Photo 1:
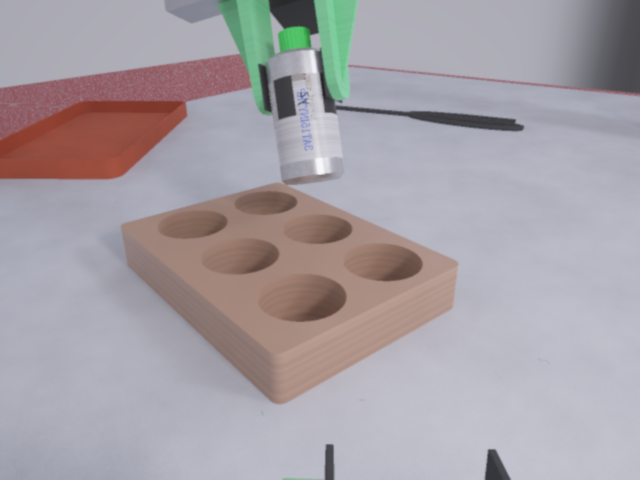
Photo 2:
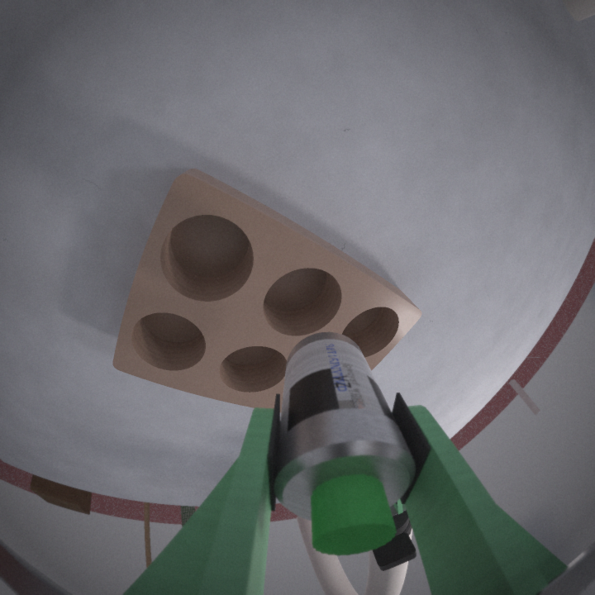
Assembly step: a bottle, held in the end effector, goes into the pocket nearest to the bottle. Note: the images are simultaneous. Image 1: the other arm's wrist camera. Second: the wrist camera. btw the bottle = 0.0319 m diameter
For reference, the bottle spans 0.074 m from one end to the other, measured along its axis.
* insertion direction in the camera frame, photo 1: [0.00, 0.90, 0.44]
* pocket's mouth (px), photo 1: [317, 228]
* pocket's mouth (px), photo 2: [303, 304]
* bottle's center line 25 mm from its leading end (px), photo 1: [307, 131]
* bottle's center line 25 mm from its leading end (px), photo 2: [331, 401]
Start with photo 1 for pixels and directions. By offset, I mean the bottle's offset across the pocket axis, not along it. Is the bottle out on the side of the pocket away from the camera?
No
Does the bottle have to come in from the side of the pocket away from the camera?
No
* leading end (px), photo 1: [313, 181]
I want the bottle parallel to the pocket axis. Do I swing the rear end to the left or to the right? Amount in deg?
right, 7.4°
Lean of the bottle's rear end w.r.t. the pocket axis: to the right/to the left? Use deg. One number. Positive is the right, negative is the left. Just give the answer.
-7.4
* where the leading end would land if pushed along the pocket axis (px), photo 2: [305, 321]
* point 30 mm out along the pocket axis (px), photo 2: [323, 347]
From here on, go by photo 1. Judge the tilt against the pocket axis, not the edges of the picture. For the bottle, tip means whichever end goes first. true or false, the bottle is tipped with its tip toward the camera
true
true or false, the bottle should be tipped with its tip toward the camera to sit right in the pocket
false
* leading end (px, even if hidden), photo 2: [325, 366]
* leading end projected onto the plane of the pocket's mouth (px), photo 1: [314, 236]
